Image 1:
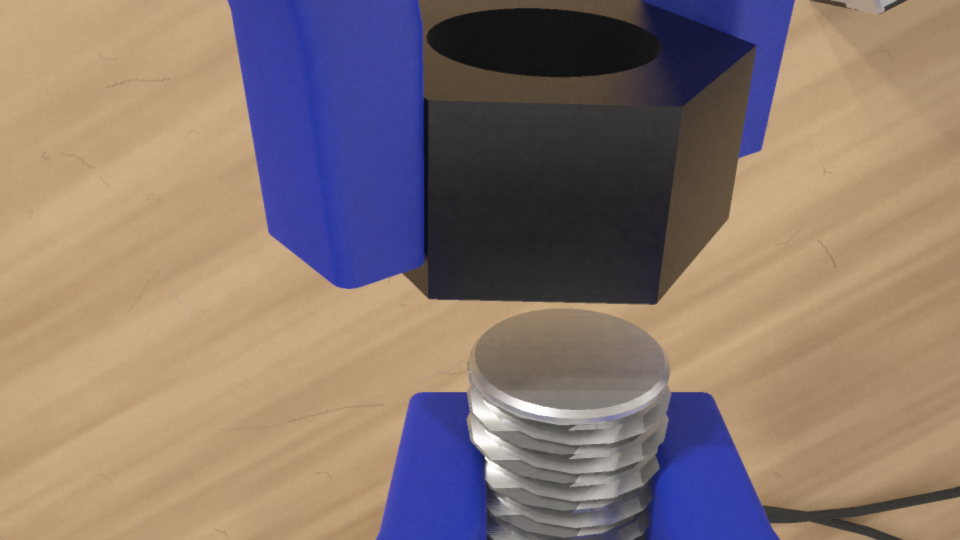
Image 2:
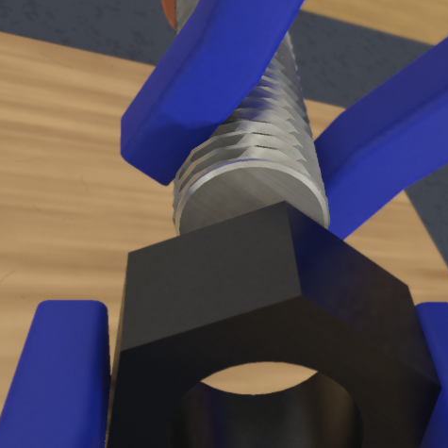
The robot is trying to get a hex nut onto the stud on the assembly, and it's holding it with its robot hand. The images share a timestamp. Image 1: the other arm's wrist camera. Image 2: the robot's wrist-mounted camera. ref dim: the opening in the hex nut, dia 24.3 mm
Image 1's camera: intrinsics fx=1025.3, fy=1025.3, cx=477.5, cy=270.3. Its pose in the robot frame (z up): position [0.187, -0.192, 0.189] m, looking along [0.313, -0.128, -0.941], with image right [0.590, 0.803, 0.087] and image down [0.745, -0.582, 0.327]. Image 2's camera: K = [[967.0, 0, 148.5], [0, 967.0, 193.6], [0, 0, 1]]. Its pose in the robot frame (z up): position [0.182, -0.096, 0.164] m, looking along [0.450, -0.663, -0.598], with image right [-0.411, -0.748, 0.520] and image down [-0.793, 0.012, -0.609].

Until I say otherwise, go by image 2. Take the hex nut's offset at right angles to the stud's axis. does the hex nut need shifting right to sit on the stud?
yes
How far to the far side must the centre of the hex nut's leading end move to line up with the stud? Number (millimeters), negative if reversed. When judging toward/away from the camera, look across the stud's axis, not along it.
-7
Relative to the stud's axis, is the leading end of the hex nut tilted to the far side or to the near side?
far side
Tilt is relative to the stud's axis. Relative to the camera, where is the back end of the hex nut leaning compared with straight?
Toward the camera
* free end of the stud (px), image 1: (569, 355)
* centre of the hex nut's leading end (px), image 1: (533, 216)
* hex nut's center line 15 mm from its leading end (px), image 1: (540, 89)
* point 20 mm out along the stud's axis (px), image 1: (577, 194)
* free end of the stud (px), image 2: (251, 227)
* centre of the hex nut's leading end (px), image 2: (254, 330)
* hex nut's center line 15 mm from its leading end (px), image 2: (261, 405)
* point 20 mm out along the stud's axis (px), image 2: (261, 316)
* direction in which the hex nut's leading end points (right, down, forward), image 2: [0.03, -0.52, 0.85]
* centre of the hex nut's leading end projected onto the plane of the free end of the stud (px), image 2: (247, 266)
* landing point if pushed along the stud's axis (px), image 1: (529, 328)
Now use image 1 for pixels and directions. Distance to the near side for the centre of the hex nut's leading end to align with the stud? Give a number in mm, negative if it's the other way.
+6
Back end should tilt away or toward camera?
away
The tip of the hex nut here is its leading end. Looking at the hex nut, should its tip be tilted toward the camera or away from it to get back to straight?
toward
